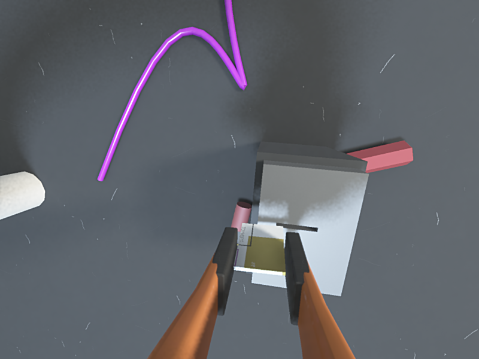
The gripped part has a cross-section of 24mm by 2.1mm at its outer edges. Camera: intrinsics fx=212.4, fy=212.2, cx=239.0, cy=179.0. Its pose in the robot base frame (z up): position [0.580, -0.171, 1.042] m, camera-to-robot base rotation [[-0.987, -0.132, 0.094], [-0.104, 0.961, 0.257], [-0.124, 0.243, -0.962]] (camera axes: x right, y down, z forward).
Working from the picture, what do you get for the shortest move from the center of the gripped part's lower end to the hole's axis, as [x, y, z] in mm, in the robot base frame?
[-20.7, -0.4, 0.0]
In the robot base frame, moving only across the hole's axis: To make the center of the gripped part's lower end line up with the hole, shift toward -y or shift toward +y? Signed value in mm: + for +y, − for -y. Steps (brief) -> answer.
Move to the right ≈ 20.1 mm, along [-0.97, -0.26, 0.00]
Move further from the camera ≈ 5.0 mm, along [-0.26, 0.97, 0.00]
y: 20.1 × -0.26 + 5.0 × 0.97 = -0.4 mm
Final answer: -0.4
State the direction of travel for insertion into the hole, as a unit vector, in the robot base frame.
[0.00, 0.00, -1.00]
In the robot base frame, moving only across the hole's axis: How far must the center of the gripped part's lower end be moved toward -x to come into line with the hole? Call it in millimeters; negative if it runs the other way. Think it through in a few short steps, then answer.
Move to the right ≈ 20.1 mm, along [-0.97, -0.26, 0.00]
Move further from the camera ≈ 5.0 mm, along [-0.26, 0.97, 0.00]
x: 20.1 × -0.97 + 5.0 × -0.26 = -20.8 mm
Final answer: 20.8
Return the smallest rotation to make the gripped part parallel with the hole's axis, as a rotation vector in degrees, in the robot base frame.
[14, 0, 0]
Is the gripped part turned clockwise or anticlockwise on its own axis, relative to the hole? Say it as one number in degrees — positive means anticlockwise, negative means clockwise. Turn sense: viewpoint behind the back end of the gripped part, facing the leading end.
3
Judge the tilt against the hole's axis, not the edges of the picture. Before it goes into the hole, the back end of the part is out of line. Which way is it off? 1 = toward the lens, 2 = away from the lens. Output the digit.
2
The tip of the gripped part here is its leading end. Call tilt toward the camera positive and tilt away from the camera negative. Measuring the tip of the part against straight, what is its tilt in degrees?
+14°
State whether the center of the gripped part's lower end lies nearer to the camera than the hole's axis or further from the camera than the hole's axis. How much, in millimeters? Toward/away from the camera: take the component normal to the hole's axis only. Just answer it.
nearer, 5.0 mm
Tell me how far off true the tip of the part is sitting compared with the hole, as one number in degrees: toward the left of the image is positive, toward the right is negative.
-3°
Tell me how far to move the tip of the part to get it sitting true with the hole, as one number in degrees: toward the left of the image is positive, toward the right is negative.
3°
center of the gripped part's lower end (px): (262, 225)
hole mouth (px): (296, 227)
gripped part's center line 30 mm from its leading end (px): (259, 267)
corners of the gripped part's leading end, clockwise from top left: (242, 222), (283, 226), (282, 229), (242, 225)
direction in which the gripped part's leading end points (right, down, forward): [0.14, -0.47, 0.87]
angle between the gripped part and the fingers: 14°
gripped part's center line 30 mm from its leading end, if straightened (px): (261, 255)
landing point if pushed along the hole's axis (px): (262, 222)
